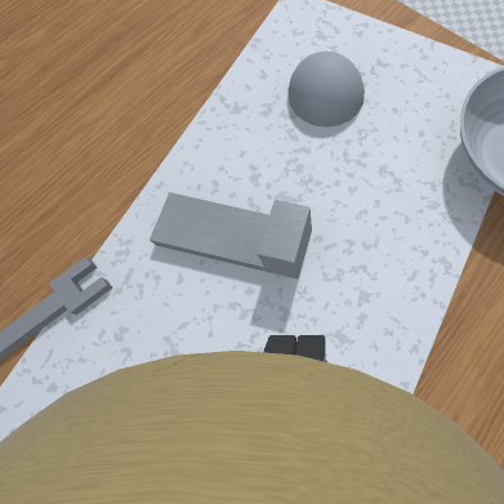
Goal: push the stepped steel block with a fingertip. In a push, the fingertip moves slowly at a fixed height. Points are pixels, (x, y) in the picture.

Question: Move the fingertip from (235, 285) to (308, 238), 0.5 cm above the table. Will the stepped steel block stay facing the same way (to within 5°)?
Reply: No
